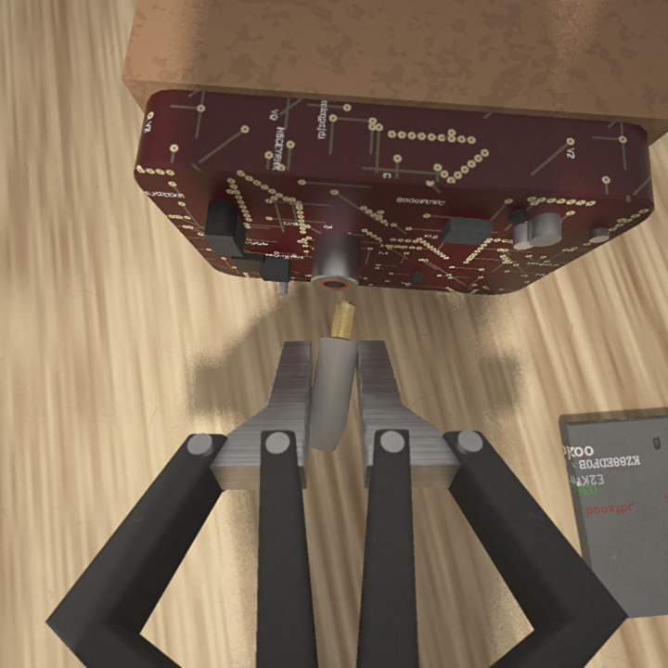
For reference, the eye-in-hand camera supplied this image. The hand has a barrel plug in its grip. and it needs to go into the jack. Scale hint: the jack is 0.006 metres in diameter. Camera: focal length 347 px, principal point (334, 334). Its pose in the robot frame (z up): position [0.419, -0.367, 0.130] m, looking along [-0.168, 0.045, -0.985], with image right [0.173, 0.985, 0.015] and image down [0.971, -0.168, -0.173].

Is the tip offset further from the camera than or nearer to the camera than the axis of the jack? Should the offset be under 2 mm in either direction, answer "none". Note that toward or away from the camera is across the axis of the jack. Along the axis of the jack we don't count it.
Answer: further
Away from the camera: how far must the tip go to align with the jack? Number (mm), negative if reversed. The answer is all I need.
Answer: -4.4
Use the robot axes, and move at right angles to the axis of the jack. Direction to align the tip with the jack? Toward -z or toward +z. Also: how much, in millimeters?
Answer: +z, 4.4 mm
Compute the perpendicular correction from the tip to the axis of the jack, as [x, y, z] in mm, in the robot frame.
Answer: [-0.9, -3.4, 4.4]
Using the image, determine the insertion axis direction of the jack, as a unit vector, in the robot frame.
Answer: [-0.97, 0.24, 0.00]
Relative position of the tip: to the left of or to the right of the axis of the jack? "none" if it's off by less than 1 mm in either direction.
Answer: right
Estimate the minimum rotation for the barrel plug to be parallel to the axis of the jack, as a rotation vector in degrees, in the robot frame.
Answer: [0, 0, 5]
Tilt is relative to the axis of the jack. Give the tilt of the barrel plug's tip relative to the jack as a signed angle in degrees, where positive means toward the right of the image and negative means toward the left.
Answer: +5°
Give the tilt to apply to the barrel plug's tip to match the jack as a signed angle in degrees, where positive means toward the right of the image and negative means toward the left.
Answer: -5°
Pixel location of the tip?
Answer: (346, 303)
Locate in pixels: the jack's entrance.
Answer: (334, 284)
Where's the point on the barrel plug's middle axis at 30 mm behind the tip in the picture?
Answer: (328, 412)
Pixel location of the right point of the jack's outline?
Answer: (345, 285)
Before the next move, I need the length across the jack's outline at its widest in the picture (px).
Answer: 22 px
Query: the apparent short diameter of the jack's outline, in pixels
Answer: 7 px
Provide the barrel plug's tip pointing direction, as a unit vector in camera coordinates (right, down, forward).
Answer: [0.16, -0.97, 0.17]
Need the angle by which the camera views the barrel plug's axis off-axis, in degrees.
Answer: 75°
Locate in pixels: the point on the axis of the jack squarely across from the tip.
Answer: (333, 297)
